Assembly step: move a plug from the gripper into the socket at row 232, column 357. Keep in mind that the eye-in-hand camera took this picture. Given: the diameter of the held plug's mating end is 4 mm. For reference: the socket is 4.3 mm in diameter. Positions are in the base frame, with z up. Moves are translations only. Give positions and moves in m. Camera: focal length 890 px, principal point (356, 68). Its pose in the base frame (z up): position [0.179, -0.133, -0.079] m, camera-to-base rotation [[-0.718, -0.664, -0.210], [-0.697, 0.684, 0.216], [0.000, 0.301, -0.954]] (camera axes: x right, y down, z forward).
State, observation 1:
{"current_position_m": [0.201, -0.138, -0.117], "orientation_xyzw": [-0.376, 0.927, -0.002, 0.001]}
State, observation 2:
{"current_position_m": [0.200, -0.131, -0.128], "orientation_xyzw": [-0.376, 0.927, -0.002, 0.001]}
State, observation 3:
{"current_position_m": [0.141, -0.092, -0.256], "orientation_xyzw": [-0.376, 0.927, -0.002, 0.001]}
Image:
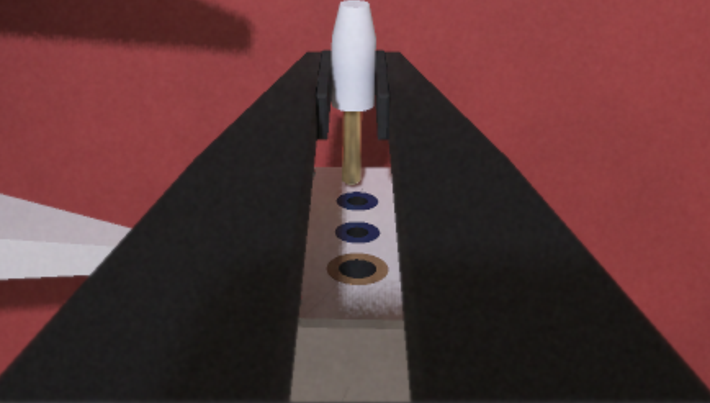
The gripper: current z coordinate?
-0.256
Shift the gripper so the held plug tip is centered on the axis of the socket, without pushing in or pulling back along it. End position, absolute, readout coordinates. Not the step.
[0.140, -0.093, -0.237]
